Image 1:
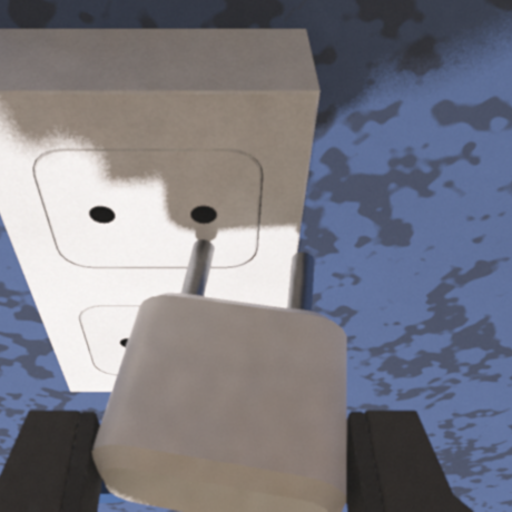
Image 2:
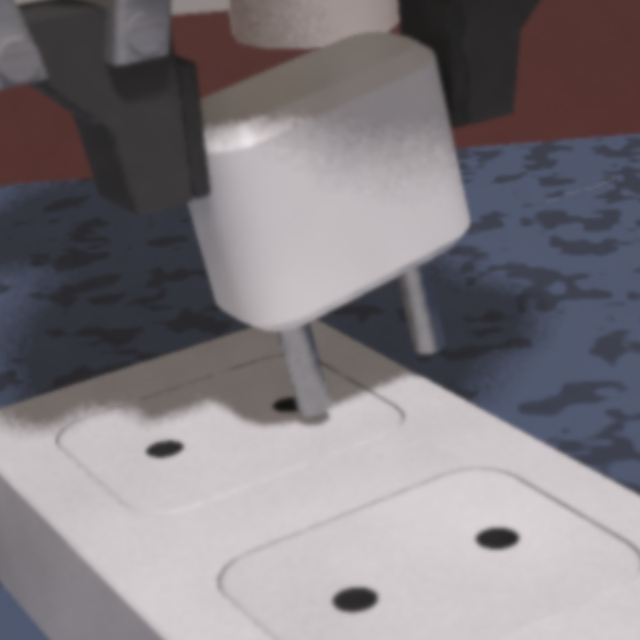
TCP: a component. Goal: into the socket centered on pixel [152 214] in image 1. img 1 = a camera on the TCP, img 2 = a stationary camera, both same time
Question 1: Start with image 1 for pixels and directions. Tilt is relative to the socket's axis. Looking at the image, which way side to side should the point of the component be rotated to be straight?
Left
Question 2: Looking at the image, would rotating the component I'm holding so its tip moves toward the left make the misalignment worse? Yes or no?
No
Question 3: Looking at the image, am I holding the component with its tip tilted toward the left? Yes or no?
No
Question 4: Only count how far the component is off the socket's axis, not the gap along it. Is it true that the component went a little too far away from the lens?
Yes
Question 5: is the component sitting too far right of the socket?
yes
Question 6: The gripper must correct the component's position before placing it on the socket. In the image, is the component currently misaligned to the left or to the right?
To the right
